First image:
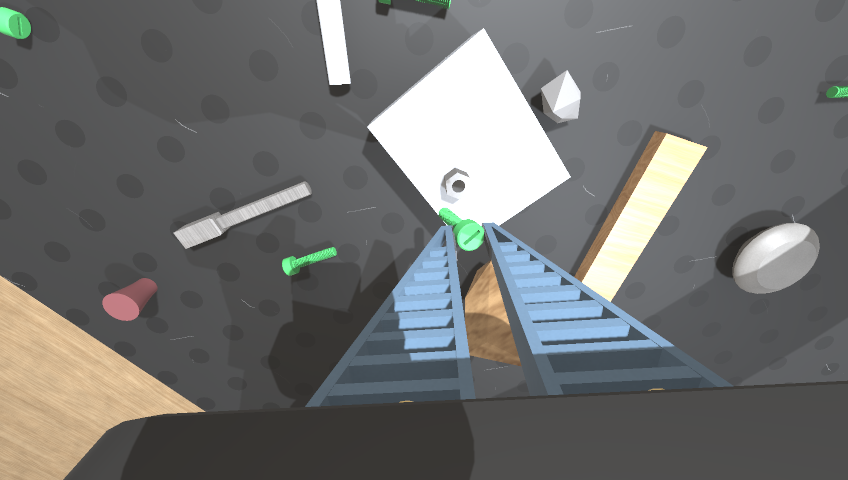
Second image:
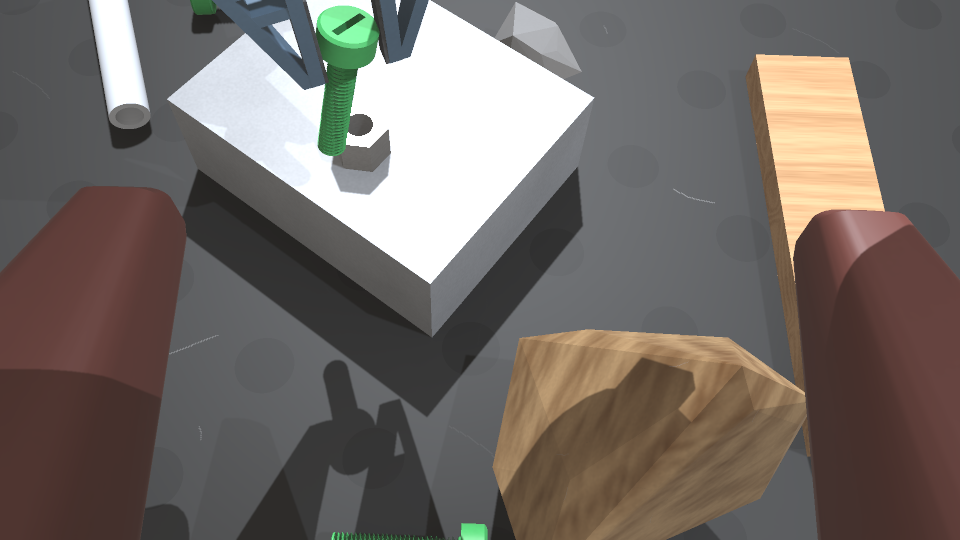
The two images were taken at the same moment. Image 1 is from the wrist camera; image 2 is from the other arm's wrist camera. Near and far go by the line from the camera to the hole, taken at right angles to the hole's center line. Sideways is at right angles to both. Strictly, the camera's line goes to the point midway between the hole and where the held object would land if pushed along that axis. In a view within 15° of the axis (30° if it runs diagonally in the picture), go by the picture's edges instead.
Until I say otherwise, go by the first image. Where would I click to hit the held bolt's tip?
[444, 213]
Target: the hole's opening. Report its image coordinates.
[458, 186]
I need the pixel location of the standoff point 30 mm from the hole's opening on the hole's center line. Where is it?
[468, 207]
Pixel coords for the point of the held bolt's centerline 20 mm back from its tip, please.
[459, 226]
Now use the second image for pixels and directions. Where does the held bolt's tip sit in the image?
[331, 146]
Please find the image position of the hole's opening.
[359, 124]
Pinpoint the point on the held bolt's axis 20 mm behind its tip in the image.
[341, 77]
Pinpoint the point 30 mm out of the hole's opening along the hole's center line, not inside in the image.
[345, 31]
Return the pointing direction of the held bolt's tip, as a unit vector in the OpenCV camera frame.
[-0.23, 0.56, 0.80]
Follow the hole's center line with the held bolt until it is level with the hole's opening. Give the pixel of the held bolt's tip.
[335, 168]
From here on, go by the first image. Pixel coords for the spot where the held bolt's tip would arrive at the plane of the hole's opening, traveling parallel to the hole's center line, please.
[442, 207]
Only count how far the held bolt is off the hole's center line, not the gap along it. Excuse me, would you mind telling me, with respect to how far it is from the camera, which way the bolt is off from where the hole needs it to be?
Too far from the camera
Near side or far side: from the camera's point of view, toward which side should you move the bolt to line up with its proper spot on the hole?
Near side
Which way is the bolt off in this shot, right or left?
It's off to the left.
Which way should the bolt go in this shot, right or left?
It should go right.
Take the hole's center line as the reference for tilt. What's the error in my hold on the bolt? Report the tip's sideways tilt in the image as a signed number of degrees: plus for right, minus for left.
-14°
